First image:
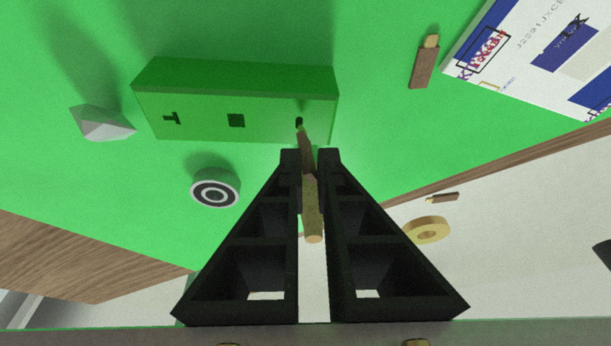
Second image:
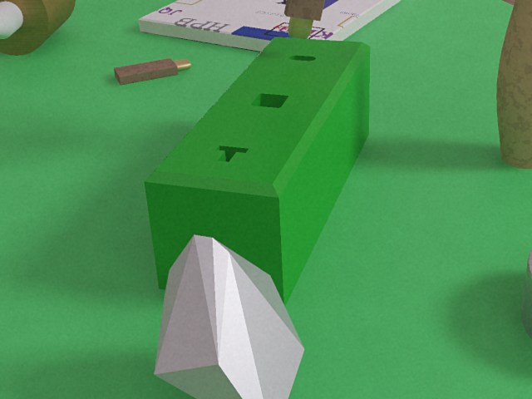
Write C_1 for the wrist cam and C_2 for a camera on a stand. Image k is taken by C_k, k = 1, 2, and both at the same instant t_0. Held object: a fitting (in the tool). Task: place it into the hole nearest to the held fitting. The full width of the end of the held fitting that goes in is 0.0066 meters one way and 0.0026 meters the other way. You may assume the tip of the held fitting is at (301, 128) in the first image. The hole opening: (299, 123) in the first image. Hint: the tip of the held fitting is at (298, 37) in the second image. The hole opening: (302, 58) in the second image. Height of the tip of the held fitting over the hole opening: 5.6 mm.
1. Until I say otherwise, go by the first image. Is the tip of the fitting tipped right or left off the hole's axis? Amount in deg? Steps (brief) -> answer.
Tip at (301, 128)
20 mm back along its center line: (308, 164)
If it were straight, that would be at (303, 158)
The difference has a component of 5.3 px right
At about 2.4 px/mm, that's 5.3 / 2.4 = 2.2 mm
Its rear end leans asin(2.2 / 20) = 6° that way, so its tip points left
Answer: left, 6°
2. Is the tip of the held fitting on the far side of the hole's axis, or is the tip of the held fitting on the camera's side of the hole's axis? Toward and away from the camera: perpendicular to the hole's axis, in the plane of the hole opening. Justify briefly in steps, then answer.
The first image: tip at (301, 128), hole at (299, 123)
The second image: tip at (298, 37), hole at (302, 58)
Let g be the gap along the axis, d the offset away from the first image's camera, and s the offset to the right in the first image
s ≈ 1.2 mm
In the first image it looks 2.3 mm out along the axis: 0.59 g + 0.8 d - 0.01 s = 2.3
In the second image it looks 5.7 mm out along the axis: 0.94 g - 0.07 d + 0.35 s = 5.7
Solving: g = 5.5 mm, d = -1.2 mm
Answer: camera's side
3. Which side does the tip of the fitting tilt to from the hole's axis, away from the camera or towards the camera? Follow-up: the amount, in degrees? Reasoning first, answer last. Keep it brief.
If it were straight, the fitting would be seen about 38° from end-on
It's seen about 50° from end-on
Its rear end leans 50 - 38 = 12° away from the camera, so its tip points towards the camera
Answer: towards, 12°
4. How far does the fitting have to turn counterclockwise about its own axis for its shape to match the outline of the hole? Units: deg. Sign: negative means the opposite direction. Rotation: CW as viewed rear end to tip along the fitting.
-27
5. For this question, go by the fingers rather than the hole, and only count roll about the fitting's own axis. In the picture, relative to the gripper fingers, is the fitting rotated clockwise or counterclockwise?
It's rotated counterclockwise.
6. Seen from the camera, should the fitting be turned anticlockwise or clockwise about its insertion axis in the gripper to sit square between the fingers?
Clockwise
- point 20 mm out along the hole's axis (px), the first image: (300, 151)
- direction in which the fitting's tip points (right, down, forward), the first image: [-0.15, -0.87, 0.48]
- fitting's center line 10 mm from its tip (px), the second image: (305, 1)
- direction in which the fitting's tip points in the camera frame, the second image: [-0.18, 0.88, 0.44]
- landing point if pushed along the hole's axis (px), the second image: (298, 56)
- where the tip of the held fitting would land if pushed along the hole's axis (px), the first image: (301, 120)
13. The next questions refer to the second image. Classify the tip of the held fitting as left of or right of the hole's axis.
left
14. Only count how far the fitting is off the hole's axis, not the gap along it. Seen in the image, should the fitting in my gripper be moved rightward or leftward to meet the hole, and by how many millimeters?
Rightward, 1.0 mm
